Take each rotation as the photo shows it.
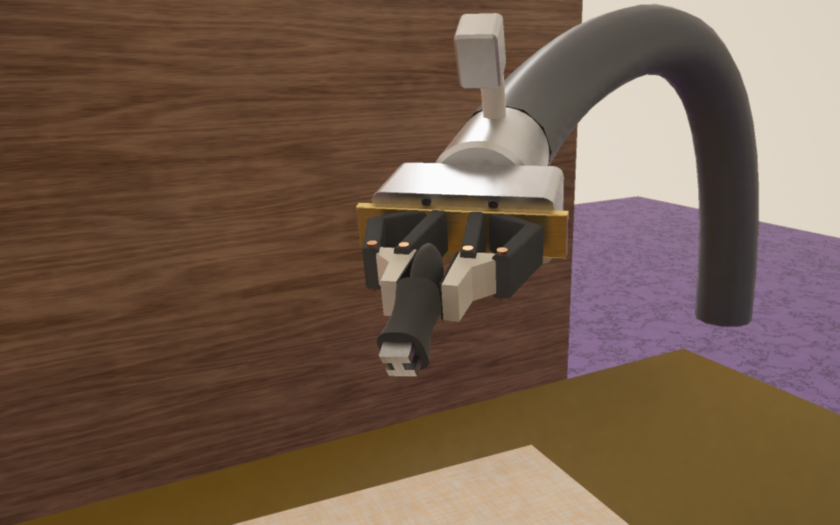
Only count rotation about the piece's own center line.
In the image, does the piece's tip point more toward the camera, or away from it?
toward
